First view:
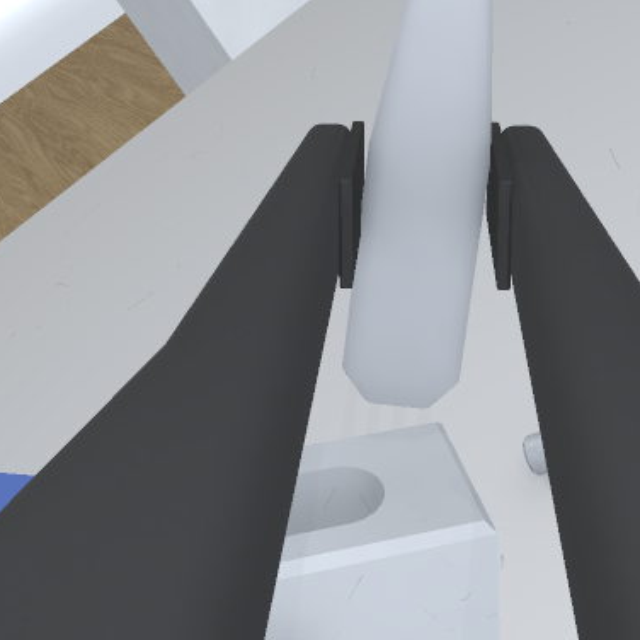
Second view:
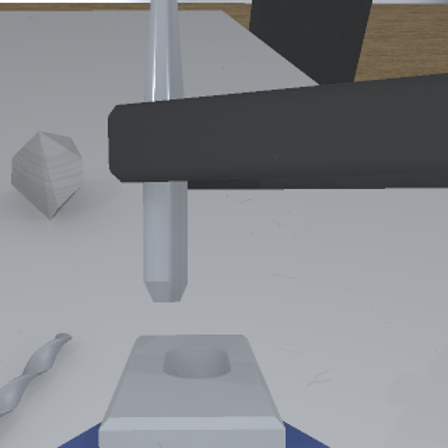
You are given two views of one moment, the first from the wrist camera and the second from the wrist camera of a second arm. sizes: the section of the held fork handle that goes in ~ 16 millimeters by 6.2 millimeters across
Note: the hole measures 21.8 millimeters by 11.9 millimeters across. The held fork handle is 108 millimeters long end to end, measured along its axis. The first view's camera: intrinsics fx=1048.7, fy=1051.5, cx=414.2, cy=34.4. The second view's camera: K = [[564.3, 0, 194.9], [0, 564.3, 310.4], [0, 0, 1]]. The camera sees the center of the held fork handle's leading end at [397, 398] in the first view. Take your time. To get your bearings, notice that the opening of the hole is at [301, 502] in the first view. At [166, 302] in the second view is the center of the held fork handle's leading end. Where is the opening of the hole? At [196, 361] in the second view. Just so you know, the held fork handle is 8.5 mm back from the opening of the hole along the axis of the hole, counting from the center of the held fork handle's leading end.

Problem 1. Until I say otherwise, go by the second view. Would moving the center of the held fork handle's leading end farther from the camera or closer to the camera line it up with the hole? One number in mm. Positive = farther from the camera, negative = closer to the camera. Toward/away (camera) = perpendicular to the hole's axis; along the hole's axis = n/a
-14.6
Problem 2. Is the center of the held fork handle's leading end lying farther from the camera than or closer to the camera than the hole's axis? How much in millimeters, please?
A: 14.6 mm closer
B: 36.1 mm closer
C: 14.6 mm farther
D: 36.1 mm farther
C
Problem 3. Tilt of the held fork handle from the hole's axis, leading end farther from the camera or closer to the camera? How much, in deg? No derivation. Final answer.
9° closer
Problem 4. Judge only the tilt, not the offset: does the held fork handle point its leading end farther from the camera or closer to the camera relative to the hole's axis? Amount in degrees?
9° closer
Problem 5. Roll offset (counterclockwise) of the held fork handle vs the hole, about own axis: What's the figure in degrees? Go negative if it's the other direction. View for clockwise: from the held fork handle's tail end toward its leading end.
-14
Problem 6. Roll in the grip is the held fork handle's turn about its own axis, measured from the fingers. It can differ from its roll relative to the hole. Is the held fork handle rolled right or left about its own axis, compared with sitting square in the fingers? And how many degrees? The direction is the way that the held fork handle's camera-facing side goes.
1° right
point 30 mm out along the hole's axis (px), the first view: [288, 286]
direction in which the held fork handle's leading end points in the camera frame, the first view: [-0.12, 0.98, 0.17]
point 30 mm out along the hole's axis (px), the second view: [196, 193]
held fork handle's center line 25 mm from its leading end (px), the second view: [166, 179]
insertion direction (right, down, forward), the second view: [0.00, 0.98, 0.18]
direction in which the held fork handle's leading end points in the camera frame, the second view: [0.01, 1.00, 0.02]
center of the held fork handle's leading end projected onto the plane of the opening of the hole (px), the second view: [167, 342]
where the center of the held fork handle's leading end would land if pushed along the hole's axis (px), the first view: [399, 454]
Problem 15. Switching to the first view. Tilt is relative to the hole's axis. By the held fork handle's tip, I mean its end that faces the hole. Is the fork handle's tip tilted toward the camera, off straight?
Yes.
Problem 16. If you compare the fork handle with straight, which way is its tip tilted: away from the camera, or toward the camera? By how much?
Toward the camera, 2 degrees
